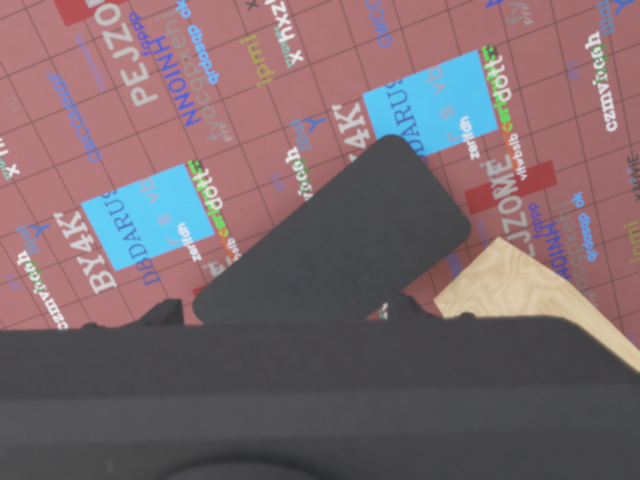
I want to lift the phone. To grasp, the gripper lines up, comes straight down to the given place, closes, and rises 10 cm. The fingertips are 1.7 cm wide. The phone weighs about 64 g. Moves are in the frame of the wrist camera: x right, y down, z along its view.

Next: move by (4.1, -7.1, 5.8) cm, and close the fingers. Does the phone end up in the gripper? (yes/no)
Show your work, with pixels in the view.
Open fingertips: (304, 157) and (453, 152)
Their height above the table: 0.6 cm
Way in: clear.
The fingers overlap it by 0.2 cm from their tips.
They meet a corner or a slope.
That's too steep for friction to hold.
Answer: no

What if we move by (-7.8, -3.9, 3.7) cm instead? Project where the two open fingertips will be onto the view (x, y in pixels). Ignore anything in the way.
(33, 220) and (198, 216)

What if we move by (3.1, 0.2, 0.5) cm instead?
(272, 326) and (467, 320)

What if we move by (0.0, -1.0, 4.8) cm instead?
(215, 282) and (371, 278)

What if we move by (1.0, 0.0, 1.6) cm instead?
(222, 316) and (405, 311)

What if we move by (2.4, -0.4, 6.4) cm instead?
(271, 292) and (415, 288)

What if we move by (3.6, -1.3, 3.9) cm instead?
(291, 278) and (454, 273)

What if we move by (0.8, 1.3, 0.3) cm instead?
(209, 357) and (407, 352)

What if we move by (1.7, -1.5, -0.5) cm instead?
(229, 282) and (435, 276)
